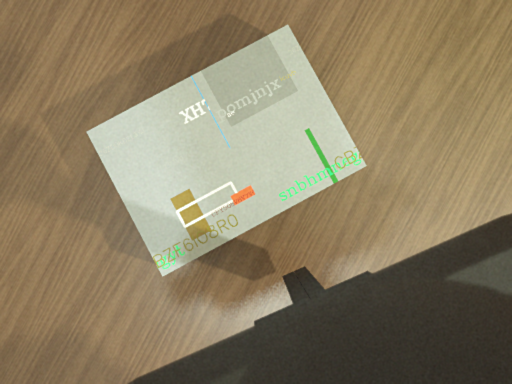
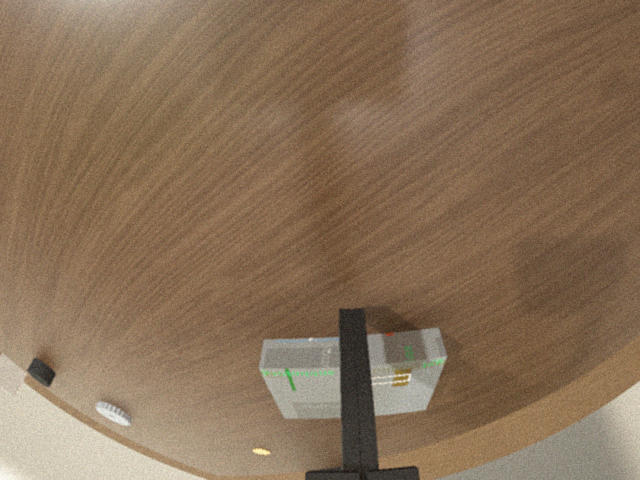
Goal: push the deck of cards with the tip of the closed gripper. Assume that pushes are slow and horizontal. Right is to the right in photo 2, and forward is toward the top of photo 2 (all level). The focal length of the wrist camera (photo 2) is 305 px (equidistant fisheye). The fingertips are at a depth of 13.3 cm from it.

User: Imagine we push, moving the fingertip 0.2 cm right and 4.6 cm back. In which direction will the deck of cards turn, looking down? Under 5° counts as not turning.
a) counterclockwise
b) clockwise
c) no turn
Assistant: c
